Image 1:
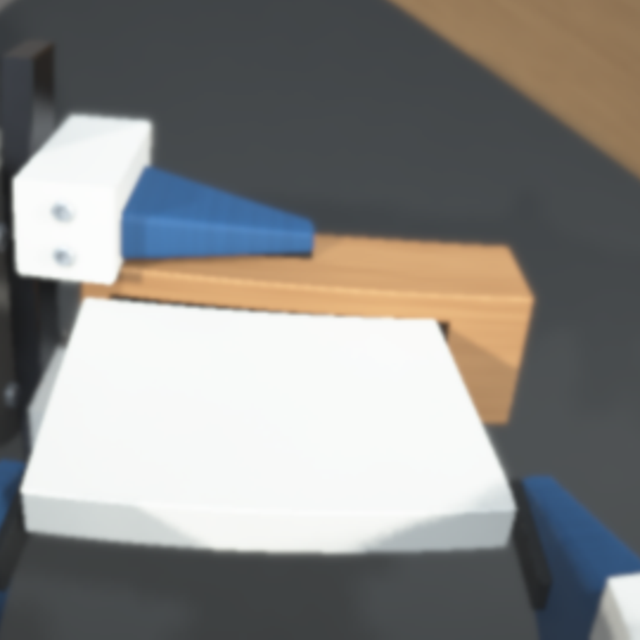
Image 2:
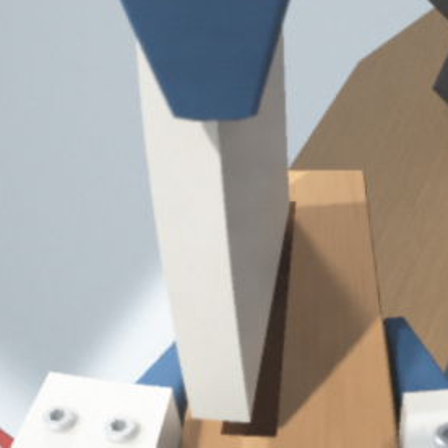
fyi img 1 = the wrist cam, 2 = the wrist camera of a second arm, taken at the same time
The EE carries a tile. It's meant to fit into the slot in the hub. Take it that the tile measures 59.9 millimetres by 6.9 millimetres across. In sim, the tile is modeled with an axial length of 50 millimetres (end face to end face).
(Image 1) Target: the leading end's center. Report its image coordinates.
(260,330)
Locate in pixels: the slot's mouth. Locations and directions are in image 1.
(277,328)
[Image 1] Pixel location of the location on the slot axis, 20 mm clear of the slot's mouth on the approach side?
(271,392)
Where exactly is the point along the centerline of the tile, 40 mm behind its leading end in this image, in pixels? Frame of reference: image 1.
(269,480)
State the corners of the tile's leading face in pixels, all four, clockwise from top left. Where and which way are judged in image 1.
(85,297), (434,320), (428,353), (85,332)
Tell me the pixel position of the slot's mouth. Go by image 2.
(266,292)
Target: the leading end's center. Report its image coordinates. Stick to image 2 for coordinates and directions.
(253,285)
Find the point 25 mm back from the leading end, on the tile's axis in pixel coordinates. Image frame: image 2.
(242,140)
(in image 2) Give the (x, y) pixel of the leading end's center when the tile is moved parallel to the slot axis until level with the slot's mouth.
(255,303)
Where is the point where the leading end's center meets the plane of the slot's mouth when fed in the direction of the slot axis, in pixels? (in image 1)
(262,319)
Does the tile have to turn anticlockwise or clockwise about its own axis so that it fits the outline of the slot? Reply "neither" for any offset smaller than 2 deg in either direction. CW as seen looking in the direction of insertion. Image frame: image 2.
neither
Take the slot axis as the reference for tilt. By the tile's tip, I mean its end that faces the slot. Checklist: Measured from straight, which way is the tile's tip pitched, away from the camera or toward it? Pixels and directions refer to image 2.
The tip is pitched 5.3° toward the camera.
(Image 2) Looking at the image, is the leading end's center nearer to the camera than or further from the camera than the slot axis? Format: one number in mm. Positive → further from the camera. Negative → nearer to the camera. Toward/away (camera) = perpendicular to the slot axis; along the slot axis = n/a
-3
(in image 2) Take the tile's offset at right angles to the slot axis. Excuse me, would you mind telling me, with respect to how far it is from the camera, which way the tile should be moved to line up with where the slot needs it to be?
Farther from the camera
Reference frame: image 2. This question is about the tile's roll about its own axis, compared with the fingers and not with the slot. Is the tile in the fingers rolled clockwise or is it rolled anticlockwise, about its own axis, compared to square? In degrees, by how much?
Clockwise, 5.3 deg
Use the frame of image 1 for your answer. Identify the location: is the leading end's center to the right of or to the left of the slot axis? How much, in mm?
Left, 3 mm
